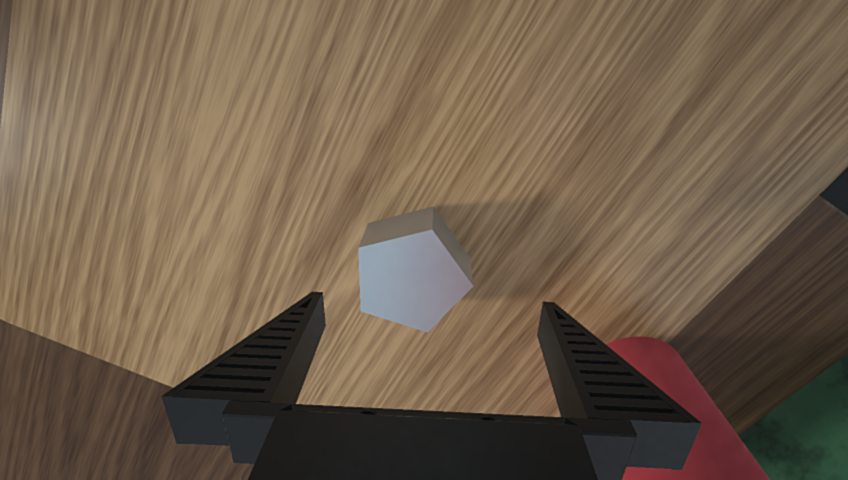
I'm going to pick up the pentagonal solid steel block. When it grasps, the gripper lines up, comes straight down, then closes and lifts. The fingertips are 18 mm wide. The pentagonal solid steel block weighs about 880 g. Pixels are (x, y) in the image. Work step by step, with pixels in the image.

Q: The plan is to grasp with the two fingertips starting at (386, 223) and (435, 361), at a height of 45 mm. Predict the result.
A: Way in: clear.
Between the pads: nothing. They close 10 mm short of it.
Answer: The fingers miss it, and close on air.
